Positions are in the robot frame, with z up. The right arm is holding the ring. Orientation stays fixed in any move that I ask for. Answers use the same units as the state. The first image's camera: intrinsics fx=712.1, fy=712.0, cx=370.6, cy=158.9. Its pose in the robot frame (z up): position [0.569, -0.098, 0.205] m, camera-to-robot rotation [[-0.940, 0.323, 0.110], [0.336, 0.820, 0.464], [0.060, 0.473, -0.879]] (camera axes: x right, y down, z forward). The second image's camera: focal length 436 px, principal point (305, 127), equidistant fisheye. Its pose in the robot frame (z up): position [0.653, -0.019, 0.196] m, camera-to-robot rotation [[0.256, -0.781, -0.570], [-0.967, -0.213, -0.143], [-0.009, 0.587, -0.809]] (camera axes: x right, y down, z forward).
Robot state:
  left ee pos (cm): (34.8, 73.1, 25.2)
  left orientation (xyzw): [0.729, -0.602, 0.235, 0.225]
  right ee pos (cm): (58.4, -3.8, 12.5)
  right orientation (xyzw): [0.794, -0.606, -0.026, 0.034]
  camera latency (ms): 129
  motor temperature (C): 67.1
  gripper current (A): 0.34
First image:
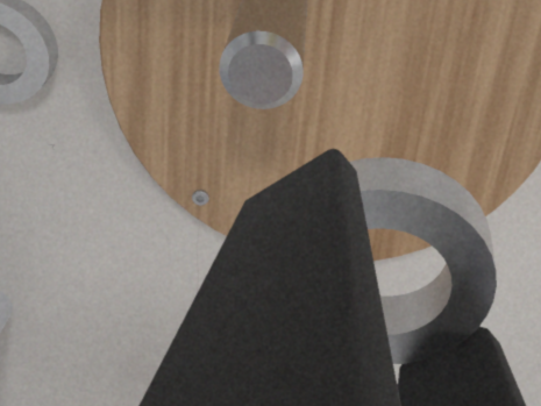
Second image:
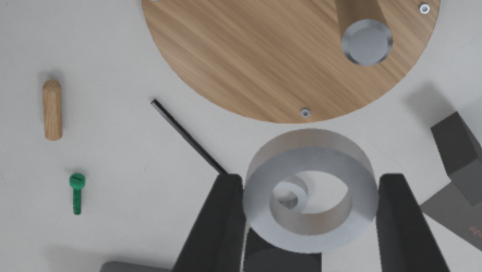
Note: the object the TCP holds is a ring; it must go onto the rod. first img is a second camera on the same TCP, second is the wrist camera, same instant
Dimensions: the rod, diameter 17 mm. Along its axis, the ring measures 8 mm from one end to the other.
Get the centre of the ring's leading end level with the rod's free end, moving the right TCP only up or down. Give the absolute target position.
(58.4, -3.8, 7.5)
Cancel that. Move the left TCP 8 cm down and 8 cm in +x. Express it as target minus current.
(8.0, 0.0, -8.0)
